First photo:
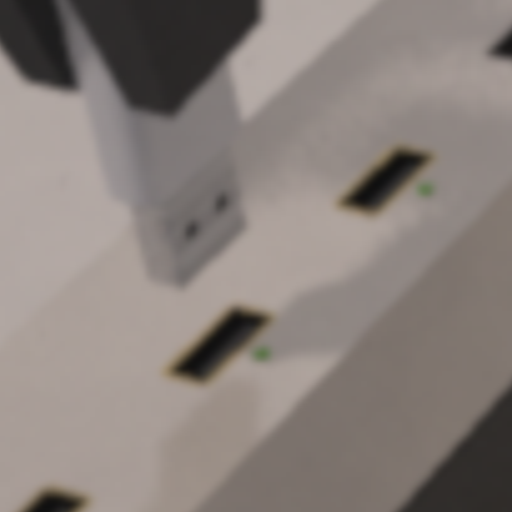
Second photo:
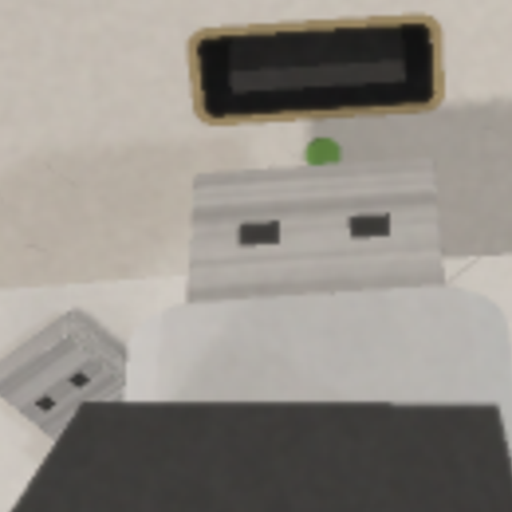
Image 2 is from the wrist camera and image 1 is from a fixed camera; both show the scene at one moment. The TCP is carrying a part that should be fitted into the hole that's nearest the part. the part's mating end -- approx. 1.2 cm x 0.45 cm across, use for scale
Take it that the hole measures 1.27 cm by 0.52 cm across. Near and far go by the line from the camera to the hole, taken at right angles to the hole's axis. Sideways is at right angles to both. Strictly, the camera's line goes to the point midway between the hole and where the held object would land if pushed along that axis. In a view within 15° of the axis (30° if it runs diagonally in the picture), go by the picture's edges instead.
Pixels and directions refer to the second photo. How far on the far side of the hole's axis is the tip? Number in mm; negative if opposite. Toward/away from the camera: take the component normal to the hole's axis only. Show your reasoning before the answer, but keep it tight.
The second photo: tip at (316, 199), hole at (316, 70)
The first photo: tip at (198, 255), hole at (219, 344)
Let g be the gap along the axis, d the offset away from the second photo's camera, and s the offset to the right in the second photo
s ≈ 0.0 mm
In the second photo it looks 6.5 mm out along the axis: 0.53 g + 0.85 d = 6.5
In the first photo it looks 9.6 mm out along the axis: 0.81 g - 0.43 d + 0.41 s = 9.6
Solving: g = 12.0 mm, d = 0.2 mm
Answer: 0.2
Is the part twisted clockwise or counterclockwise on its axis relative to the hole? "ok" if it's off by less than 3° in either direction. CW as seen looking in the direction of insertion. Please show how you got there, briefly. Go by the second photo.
Across its tip, its midline runs from (197, 207) to (435, 191)
Matched to the hole, that would run from (197, 207) to (435, 191)
So it's rolled about 0°
Answer: ok
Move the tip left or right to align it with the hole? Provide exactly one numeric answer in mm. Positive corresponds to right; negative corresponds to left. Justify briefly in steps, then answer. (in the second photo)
Tip at (316, 199), hole at (316, 70)
Gap along the axis ≈ 12.1 mm
Pushed straight in, it lands at (315, 72)
Its miss has a component of 0.8 px left
Scale that way ≈ 18.31 px/mm
Offset = 0.8 / 18.31 = 0.0 mm
Answer: 0.0
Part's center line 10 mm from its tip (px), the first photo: (180, 177)
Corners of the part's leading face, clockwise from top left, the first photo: (146, 282), (214, 219), (249, 228), (182, 292)
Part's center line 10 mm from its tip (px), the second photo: (318, 322)
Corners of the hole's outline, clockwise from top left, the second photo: (195, 37), (431, 22), (434, 103), (205, 118)
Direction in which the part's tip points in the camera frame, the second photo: [-0.11, -0.70, 0.70]
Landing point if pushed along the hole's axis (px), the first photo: (220, 345)
